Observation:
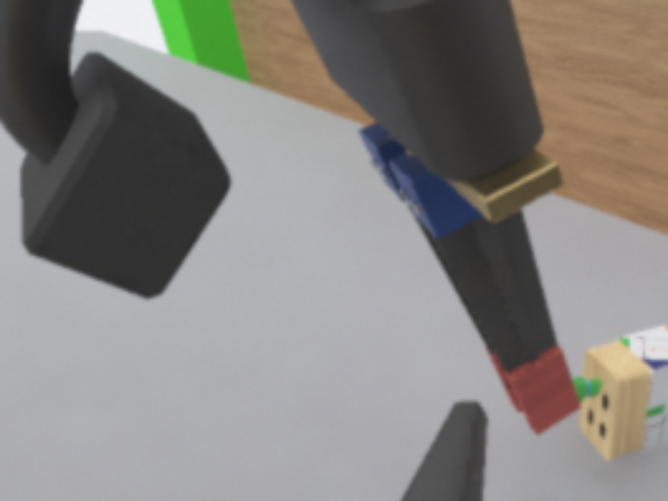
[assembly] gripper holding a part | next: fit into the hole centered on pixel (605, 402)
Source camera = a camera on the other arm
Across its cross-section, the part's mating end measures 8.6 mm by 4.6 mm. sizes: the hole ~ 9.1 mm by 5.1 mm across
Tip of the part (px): [598, 386]
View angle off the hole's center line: 63 degrees
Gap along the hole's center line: 4.7 mm
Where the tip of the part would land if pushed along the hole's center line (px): [607, 384]

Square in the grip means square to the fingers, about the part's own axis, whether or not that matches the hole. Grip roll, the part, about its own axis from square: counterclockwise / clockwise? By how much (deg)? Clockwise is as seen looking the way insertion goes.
Unclear from this view: somewhere between 53 degrees clockwise and 9 degrees counterclockwise. I'd look again from closer, or from another side.

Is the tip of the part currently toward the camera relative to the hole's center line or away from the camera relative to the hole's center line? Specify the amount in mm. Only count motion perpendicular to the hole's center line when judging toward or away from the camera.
Hard to tell from this view: probably between 9.0 mm toward and 2.0 mm away. A closer look or another angle would help.

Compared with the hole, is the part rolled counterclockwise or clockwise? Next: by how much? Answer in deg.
Unclear from this view: somewhere between 52 degrees clockwise and 10 degrees counterclockwise. A closer look or another angle would help.

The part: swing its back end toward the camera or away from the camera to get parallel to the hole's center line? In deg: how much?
Hard to tell from this view: somewhere between 14 degrees toward and 23 degrees away. I'd look again from closer, or from another side.
